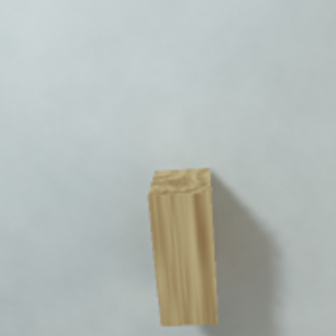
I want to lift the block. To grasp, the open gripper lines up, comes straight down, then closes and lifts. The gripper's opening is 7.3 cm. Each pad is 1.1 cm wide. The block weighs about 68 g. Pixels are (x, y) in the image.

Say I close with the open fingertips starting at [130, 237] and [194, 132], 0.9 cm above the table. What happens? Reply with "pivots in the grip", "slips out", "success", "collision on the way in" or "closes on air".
slips out
